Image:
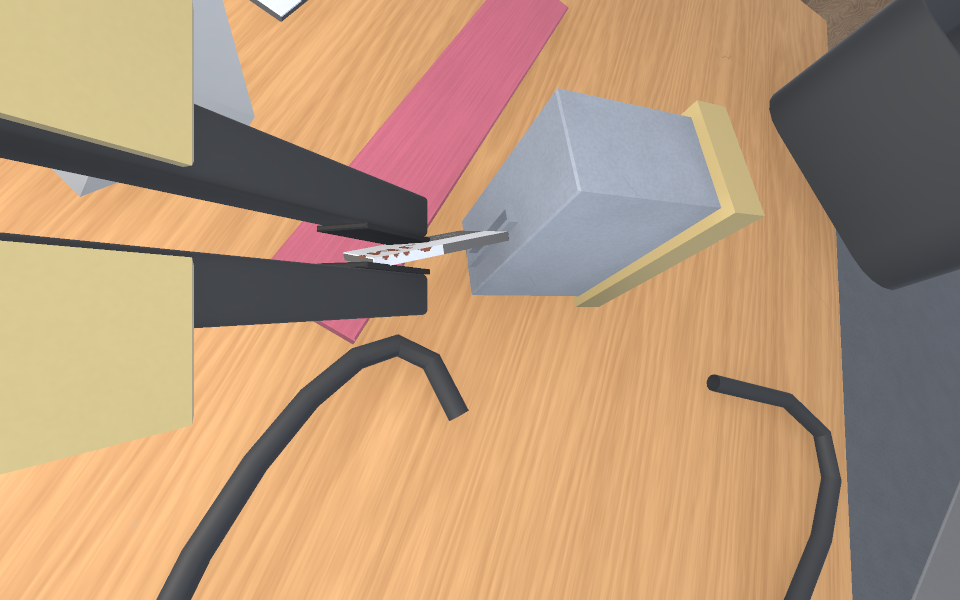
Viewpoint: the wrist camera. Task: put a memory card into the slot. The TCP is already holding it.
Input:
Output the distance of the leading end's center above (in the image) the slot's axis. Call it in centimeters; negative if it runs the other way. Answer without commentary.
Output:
+0.05

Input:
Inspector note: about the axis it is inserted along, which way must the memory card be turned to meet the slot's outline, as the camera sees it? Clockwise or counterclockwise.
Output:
counterclockwise

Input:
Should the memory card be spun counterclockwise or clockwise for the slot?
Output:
Counterclockwise

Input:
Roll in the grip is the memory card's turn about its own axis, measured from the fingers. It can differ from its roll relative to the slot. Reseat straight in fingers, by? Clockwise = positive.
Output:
-8°

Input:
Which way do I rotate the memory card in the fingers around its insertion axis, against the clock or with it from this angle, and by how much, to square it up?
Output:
Against the clock, 8°

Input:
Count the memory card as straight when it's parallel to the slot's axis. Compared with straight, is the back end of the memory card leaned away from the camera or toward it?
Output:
Toward the camera

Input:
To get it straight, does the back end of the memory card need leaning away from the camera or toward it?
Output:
Away from the camera

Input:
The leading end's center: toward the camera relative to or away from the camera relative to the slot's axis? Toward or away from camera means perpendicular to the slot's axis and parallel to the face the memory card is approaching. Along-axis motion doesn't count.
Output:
Toward

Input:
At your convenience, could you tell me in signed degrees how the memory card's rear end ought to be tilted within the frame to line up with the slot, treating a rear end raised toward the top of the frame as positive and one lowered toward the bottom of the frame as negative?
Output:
+13°

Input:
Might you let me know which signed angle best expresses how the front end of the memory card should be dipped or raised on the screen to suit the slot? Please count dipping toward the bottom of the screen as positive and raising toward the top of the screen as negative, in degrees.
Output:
+13°

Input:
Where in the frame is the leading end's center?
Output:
(482,235)

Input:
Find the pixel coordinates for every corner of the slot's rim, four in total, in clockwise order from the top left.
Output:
(505,208), (507,219), (469,261), (468,252)

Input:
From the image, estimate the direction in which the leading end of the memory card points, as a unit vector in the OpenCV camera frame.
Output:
[0.86, -0.23, 0.46]

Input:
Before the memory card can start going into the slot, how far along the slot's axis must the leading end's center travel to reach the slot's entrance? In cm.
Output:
0.31 cm

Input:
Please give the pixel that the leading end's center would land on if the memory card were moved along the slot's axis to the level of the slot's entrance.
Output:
(494,235)

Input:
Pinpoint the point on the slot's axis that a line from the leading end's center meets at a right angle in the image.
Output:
(474,236)
